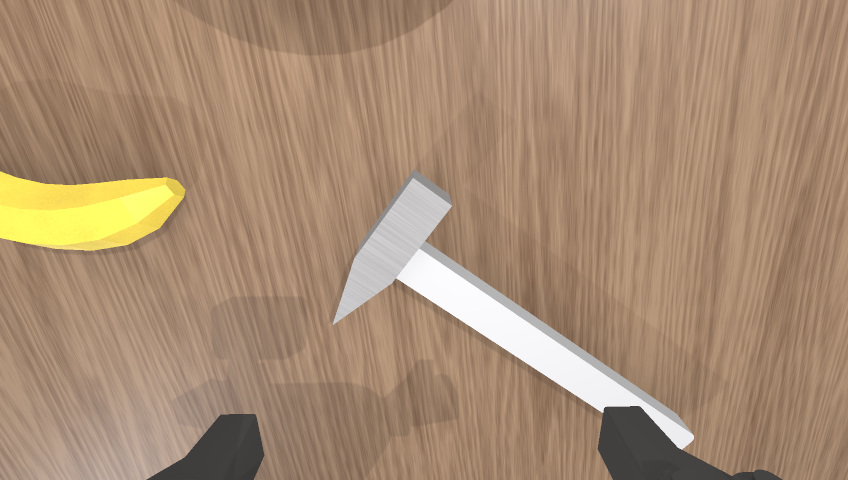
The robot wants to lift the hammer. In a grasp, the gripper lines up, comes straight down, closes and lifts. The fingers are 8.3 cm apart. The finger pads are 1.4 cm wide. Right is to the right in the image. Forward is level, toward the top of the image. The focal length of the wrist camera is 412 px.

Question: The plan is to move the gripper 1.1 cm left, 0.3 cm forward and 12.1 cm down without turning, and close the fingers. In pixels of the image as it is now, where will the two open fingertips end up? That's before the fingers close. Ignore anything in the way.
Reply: [324, 246] and [484, 243]

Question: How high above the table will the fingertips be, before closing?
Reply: 0.7 cm

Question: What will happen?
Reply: It's held firmly, and lifts cleanly.
